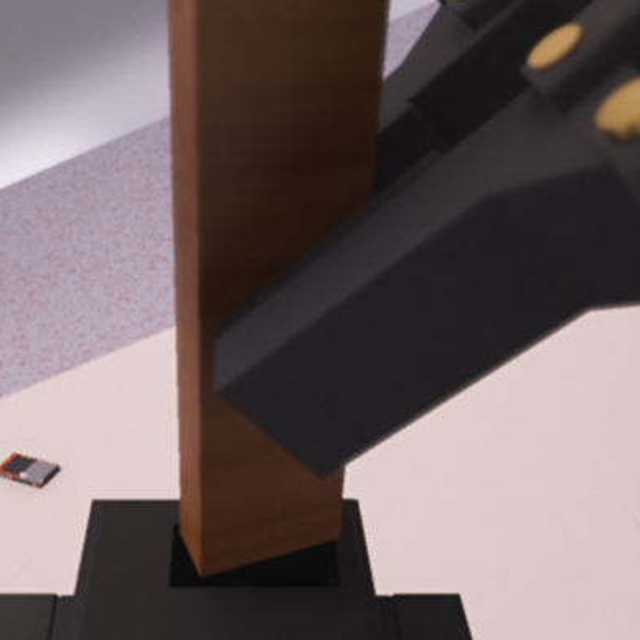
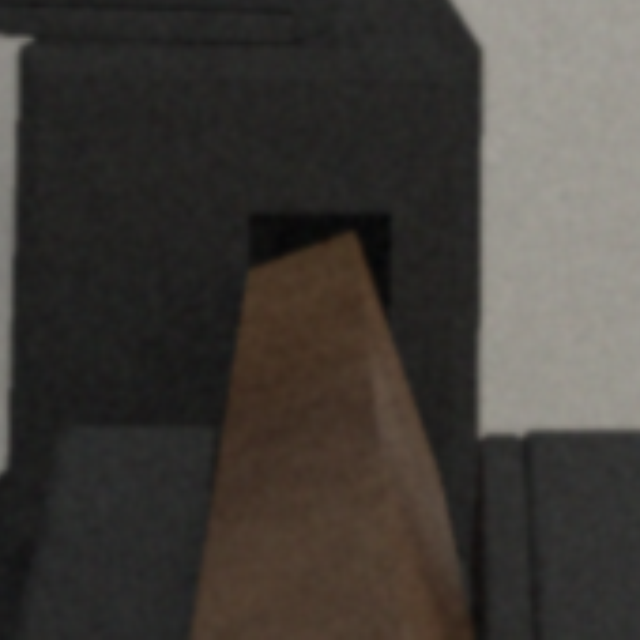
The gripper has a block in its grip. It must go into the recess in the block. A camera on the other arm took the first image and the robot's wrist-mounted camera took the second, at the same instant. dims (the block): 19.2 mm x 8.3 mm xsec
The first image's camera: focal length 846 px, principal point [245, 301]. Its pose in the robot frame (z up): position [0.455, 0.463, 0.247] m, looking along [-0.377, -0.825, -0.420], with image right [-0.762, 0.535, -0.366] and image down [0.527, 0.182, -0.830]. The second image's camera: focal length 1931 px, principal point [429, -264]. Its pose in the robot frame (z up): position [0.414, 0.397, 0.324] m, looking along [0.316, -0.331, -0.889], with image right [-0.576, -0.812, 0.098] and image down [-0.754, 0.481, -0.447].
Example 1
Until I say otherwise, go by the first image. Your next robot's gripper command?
Tilt the block's tail end 2.0° toward the camera, pivoting on its tip. Roll it 20.4° clockwise, as seen from its tail end. Move the block 2.0 mm toward the camera. Then push it straight in.
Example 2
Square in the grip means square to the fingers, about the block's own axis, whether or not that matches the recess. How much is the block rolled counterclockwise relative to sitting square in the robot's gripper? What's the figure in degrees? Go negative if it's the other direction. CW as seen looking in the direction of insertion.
+20.3
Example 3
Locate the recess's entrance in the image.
[254, 554]
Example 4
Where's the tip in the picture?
[259, 539]
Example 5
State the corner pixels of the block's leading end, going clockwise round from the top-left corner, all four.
[187, 538], [309, 506], [331, 540], [204, 575]
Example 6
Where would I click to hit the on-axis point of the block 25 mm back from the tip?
[265, 382]
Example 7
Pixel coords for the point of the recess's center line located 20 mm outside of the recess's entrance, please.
[257, 435]
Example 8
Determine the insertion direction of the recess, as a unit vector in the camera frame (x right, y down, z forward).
[-0.02, 0.86, 0.51]
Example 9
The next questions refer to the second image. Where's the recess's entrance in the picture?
[318, 358]
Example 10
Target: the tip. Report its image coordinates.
[344, 371]
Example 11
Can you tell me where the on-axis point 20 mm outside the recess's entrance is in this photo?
[308, 433]
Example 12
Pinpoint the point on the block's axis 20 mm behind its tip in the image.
[349, 449]
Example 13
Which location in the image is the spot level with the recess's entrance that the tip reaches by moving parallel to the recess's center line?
[344, 369]
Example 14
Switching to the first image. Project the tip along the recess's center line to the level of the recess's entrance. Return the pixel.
[259, 542]
